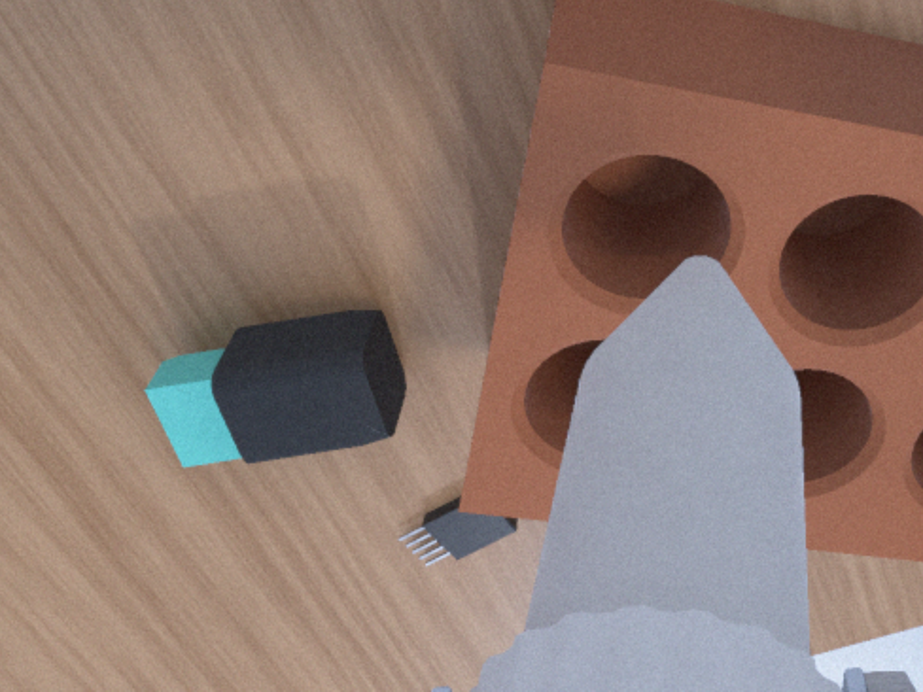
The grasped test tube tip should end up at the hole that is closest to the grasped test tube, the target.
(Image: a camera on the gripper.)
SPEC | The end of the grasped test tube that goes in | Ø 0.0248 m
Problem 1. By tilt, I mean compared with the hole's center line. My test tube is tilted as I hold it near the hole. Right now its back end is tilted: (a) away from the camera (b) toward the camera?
a

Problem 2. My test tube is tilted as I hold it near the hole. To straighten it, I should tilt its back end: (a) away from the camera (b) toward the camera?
b

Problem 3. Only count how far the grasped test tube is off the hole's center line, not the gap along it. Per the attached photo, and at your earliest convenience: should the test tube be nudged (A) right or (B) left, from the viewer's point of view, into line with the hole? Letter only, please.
B

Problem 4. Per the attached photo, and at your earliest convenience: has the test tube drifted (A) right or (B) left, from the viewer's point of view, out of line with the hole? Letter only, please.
A

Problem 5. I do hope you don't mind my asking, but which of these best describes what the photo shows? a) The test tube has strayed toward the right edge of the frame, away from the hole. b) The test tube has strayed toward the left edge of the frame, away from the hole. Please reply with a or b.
a

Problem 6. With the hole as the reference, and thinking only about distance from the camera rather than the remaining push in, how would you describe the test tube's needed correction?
Further from the camera

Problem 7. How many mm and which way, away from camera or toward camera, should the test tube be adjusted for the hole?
9.1 mm away from the camera.

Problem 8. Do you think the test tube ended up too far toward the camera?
Yes

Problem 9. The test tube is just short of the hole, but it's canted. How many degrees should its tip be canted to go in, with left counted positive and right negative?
+7.3°

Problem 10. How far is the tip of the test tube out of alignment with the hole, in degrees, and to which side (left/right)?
7.3 degrees, right

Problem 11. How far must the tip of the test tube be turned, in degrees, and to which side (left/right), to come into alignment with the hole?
7.3 degrees, left
